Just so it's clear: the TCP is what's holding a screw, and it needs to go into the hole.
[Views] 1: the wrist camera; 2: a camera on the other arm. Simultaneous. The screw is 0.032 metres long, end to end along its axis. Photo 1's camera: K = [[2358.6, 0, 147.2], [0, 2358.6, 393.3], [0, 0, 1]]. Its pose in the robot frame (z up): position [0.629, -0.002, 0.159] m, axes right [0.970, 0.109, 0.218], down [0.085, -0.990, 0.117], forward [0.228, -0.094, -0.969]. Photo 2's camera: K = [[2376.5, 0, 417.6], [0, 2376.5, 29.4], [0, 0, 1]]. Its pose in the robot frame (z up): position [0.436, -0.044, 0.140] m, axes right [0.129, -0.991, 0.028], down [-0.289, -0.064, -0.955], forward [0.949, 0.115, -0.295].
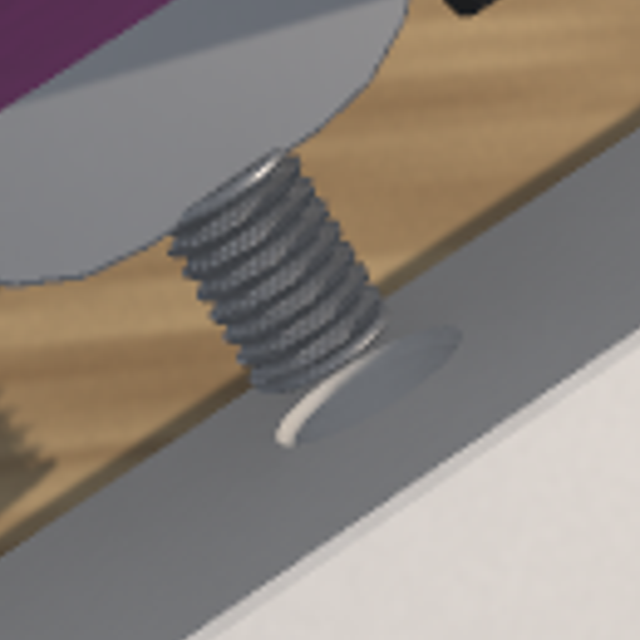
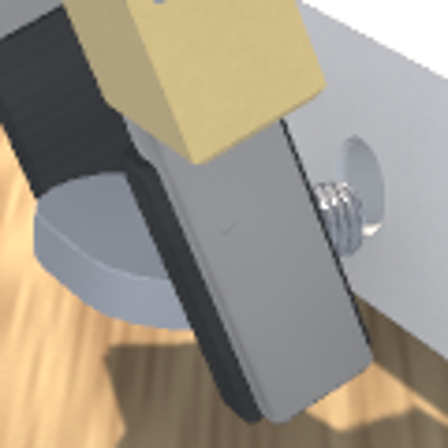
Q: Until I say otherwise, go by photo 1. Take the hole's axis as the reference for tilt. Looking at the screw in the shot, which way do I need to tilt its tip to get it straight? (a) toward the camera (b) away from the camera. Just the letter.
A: a

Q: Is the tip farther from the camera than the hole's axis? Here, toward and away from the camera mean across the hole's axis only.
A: yes
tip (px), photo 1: (324, 351)
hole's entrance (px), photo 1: (368, 384)
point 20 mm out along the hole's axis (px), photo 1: (152, 27)
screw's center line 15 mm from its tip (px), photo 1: (165, 94)
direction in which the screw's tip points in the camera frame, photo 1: [0.52, 0.81, 0.26]
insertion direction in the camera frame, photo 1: [0.52, 0.83, 0.22]
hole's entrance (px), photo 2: (360, 185)
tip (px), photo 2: (346, 218)
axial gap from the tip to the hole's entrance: 1.8 mm
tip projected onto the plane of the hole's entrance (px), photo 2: (361, 215)
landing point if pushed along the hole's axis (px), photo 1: (342, 381)

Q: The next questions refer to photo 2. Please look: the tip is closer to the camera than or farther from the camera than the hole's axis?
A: farther

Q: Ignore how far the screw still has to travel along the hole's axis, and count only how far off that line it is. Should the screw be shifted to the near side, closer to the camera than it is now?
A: Yes
